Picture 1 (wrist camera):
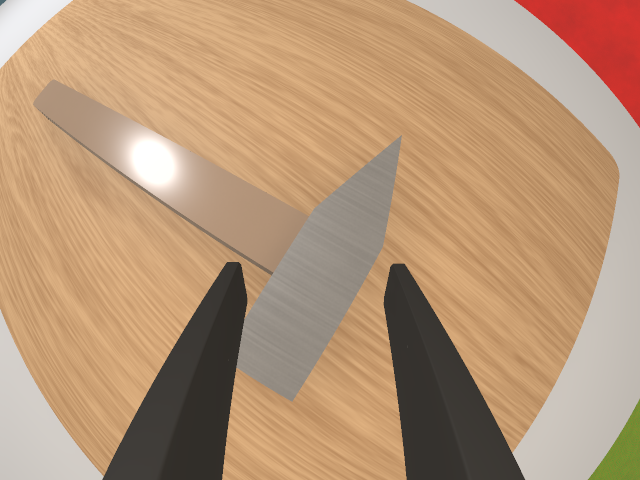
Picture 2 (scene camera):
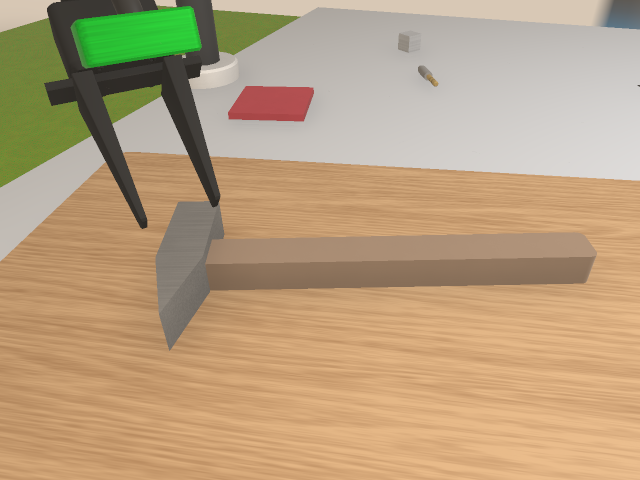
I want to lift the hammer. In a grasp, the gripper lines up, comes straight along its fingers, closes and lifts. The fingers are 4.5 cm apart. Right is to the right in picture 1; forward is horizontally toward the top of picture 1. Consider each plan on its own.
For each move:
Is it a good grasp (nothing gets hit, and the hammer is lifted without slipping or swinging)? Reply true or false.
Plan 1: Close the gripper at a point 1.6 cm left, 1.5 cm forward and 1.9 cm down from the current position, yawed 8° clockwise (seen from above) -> false
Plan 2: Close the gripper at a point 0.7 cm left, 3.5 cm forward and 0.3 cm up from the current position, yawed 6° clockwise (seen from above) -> false
